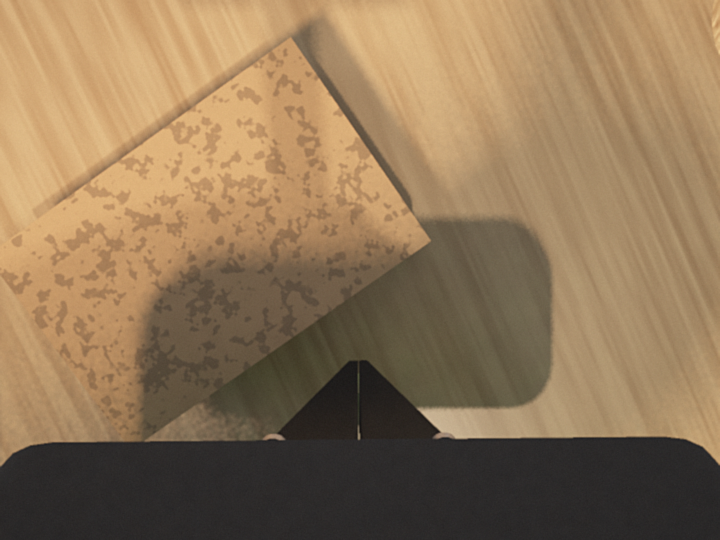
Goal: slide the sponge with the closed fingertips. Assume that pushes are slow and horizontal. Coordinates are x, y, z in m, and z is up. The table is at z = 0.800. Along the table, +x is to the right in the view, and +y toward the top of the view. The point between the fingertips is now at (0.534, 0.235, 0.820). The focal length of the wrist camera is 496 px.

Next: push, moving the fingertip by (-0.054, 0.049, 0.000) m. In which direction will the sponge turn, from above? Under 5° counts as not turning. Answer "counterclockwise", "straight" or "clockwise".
straight

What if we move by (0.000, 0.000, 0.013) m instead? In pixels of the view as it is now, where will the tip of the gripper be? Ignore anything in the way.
(358, 389)

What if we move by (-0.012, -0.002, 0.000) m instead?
(319, 382)
